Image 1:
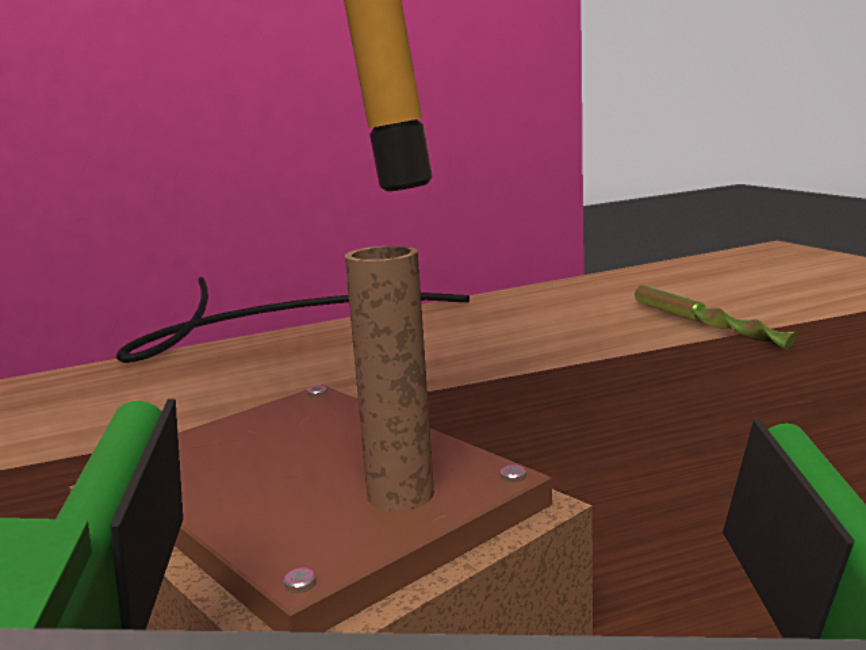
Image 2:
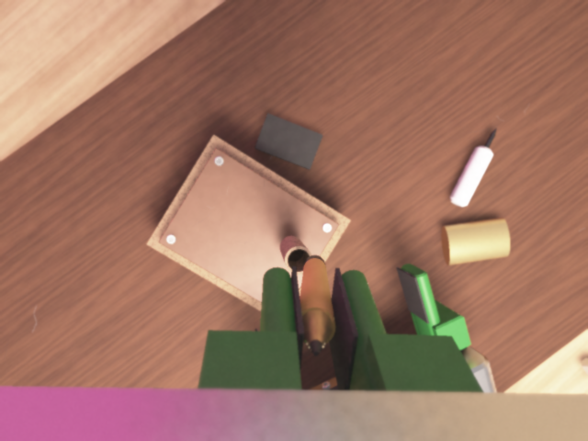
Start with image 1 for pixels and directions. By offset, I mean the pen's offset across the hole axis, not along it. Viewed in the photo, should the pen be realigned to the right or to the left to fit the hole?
Left
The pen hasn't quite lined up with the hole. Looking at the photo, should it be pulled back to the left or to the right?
It should be pulled back to the left.
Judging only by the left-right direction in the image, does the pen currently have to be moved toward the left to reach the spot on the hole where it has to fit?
Yes
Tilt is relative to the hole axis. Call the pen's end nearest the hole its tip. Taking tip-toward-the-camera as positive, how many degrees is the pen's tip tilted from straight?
3 degrees
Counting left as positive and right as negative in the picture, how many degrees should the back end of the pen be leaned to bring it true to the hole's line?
-6°
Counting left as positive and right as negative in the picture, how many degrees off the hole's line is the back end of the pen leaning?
6°
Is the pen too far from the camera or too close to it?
Too close to the camera, by 2 mm.
